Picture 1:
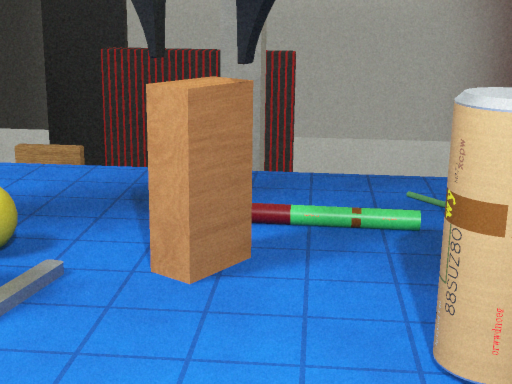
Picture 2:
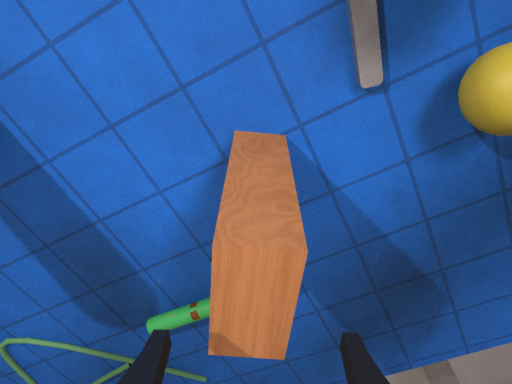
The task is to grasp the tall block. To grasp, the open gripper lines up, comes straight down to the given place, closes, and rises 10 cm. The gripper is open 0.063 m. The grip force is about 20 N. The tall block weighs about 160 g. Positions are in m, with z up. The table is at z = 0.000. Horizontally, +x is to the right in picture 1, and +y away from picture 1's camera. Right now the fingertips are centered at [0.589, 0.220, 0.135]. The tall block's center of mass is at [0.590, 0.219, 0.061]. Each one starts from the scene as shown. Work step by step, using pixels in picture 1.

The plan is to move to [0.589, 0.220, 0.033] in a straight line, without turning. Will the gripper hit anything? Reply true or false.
Path of the gripper's tip: [199, 60] to [200, 216]
Height above the table: 0.135 m to 0.033 m
After 0.070 m, the body of the gripper hits the tall block at [217, 84].
Answer: true

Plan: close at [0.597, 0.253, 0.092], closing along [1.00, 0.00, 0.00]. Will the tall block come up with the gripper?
Open fingertips: [169, 119] and [261, 120]
Their height above the table: 0.092 m
Way in: clear.
The fingers overlap it by 0.029 m from their tips.
They meet a corner or a slope.
That's too steep for friction to hold.
Answer: No.

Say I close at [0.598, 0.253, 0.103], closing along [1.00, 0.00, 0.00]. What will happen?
Open fingertips: [170, 104] and [263, 105]
Their height above the table: 0.103 m
Way in: clear.
The fingers overlap it by 0.019 m from their tips.
They meet a corner or a slope.
That's too steep for friction to hold.
Answer: It slips out as the fingers close.

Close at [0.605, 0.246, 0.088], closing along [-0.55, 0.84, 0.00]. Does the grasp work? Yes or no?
Open fingertips: [204, 120] and [252, 134]
Their height above the table: 0.088 m
Way in: clear.
The fingers overlap it by 0.033 m from their tips.
They meet a corner or a slope.
That's too steep for friction to hold.
Answer: No
